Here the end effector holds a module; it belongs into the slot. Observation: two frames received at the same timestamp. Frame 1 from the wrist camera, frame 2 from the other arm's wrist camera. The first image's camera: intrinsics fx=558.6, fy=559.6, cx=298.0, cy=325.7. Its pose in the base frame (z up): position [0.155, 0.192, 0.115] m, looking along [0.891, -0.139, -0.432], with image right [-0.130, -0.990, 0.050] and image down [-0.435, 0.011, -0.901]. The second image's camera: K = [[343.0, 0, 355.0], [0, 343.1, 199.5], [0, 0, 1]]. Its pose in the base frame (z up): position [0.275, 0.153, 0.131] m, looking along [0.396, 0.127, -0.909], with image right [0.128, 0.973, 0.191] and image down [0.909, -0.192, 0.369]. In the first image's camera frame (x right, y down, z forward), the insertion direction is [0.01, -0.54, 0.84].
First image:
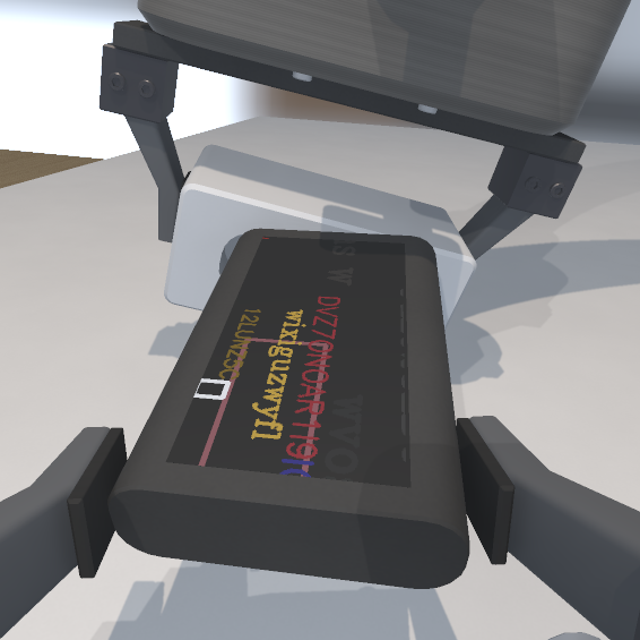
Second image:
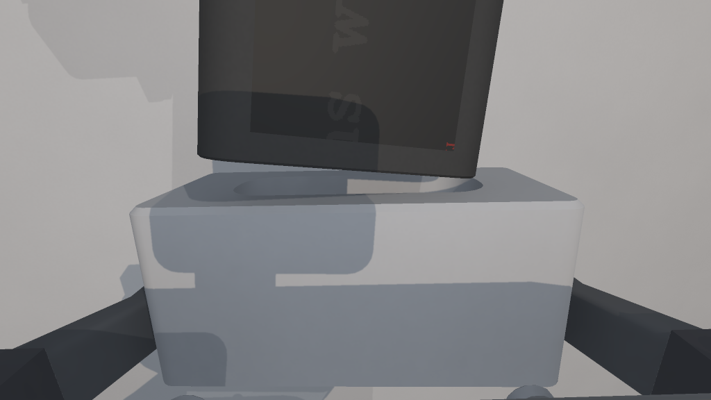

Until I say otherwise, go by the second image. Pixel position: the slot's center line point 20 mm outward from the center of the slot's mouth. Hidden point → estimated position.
[354, 93]
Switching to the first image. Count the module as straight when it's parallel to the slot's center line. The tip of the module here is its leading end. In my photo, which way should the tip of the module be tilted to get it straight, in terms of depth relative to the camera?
Away from the camera
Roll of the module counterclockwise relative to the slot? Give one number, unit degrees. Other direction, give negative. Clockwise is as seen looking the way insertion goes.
16
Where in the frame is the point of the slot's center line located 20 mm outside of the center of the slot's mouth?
[317, 319]
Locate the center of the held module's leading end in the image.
[333, 260]
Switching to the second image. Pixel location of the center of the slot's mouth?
[357, 183]
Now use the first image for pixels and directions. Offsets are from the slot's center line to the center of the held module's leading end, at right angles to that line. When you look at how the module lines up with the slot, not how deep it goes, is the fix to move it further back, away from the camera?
Yes
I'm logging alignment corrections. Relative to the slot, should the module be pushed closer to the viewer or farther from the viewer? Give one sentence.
It should be pushed farther from the viewer.
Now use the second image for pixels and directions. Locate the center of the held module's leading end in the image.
[345, 165]
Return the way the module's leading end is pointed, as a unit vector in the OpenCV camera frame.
[-0.10, 0.98, 0.18]
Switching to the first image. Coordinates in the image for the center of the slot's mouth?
[315, 282]
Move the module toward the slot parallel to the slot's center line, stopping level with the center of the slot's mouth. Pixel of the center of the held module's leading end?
[332, 251]
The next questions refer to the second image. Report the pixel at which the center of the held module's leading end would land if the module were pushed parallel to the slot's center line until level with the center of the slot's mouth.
[346, 194]
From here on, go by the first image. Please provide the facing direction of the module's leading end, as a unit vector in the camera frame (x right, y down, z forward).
[0.14, -0.58, 0.81]
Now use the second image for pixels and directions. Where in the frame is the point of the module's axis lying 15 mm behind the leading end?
[353, 87]
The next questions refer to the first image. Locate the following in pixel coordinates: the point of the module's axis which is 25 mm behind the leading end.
[324, 312]
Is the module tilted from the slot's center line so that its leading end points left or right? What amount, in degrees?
8° right
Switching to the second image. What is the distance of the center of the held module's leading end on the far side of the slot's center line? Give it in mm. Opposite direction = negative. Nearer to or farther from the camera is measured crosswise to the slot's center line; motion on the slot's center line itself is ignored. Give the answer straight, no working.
-11
